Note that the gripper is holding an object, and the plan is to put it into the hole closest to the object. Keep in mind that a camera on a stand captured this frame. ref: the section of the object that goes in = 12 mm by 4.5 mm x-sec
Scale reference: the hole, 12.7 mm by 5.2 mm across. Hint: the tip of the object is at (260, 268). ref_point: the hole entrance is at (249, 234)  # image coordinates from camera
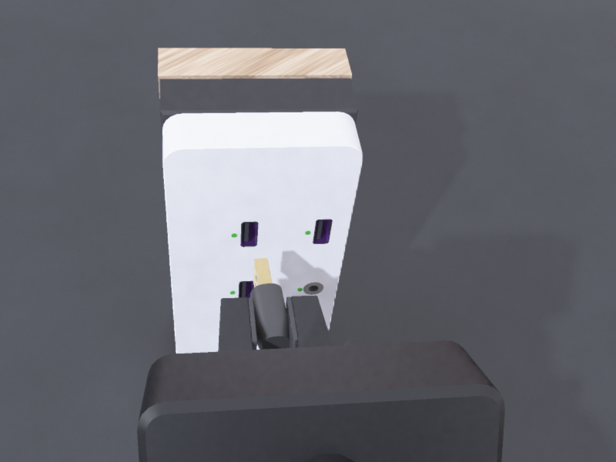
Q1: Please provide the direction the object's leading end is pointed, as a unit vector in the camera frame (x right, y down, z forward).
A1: [-0.19, -0.75, 0.64]
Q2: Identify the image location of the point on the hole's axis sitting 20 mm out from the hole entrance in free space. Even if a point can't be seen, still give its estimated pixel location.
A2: (253, 278)
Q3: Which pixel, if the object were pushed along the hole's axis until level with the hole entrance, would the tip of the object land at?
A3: (256, 233)
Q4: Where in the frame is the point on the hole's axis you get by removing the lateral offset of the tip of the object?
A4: (252, 269)
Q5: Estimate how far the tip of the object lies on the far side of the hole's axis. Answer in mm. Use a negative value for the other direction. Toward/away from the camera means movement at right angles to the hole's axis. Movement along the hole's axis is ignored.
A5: 0.1
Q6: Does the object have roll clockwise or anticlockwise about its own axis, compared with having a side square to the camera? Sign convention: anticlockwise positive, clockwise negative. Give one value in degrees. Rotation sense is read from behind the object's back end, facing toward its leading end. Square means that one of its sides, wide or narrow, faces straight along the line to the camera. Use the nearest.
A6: -9.3
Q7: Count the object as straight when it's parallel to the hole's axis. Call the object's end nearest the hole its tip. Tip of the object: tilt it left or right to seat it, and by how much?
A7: Right by 3.8°
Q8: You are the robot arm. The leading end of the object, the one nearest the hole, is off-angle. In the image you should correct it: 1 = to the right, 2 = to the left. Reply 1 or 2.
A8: 1
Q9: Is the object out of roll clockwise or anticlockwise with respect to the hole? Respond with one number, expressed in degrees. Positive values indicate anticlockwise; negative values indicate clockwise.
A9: 0.0
